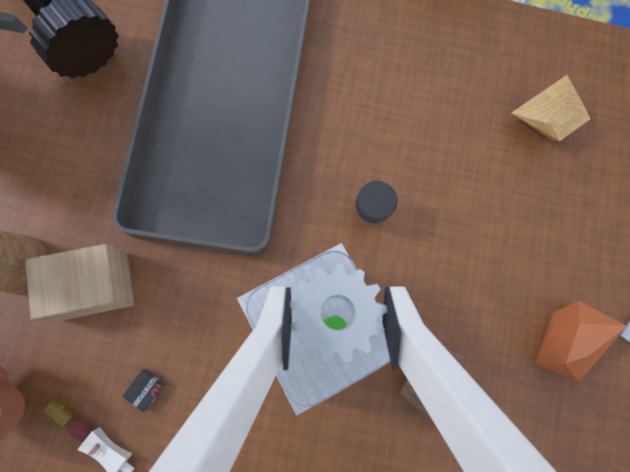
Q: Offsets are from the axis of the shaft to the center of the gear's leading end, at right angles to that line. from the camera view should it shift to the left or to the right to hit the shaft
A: to the right
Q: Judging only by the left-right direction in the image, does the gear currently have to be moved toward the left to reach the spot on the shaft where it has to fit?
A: No
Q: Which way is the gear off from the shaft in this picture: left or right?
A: left
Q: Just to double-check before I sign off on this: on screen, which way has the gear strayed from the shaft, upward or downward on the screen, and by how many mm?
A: Upward, 5 mm
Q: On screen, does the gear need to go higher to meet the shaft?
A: No
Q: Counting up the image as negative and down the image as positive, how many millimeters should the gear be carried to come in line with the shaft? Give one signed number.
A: +5 mm
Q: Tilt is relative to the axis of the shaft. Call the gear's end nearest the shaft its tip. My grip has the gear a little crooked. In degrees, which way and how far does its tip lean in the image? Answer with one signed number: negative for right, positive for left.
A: -3°
